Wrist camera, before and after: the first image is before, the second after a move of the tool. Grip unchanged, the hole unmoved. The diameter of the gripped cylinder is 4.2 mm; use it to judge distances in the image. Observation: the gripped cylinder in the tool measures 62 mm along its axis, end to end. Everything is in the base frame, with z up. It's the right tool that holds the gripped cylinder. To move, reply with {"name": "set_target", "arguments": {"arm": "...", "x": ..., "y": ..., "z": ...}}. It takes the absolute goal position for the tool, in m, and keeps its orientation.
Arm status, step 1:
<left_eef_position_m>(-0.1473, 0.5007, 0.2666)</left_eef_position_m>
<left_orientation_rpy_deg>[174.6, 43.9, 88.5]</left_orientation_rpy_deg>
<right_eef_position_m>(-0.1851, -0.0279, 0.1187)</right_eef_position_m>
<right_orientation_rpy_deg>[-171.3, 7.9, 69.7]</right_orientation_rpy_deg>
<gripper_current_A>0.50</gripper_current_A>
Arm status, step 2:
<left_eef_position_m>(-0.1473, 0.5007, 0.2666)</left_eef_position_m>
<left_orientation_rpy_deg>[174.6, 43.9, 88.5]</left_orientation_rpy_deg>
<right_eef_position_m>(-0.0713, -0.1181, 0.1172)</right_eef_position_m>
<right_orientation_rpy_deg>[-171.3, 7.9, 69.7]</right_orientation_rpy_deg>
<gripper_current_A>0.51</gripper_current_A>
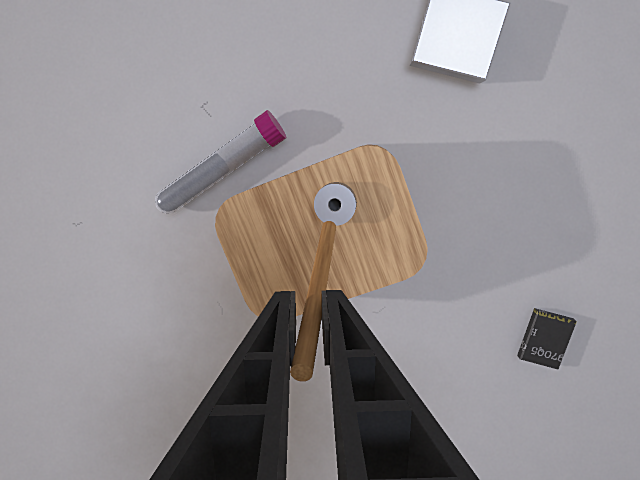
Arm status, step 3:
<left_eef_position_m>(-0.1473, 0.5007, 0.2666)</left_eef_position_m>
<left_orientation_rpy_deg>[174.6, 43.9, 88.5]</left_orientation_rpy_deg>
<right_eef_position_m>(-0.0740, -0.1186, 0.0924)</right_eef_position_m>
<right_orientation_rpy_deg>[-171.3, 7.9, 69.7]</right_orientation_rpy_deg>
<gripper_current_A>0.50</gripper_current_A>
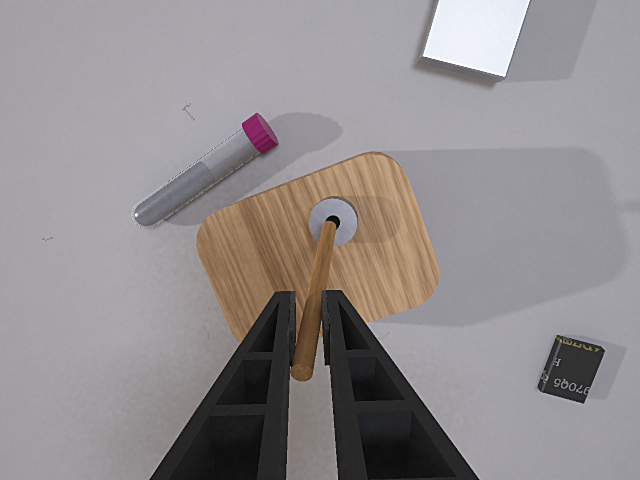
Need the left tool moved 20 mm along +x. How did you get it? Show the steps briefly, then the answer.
Now at (-0.1473, 0.5007, 0.2666)
Move by (0.0200, 0.0000, 0.0000)
x: -0.1473 + 0.0200 = -0.1273
y: 0.5007 + 0.0000 = 0.5007
z: 0.2666 + 0.0000 = 0.2666
So: {"name": "set_target", "arguments": {"arm": "left", "x": -0.1273, "y": 0.5007, "z": 0.2666}}
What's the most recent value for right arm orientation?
[-171.3, 7.9, 69.7]
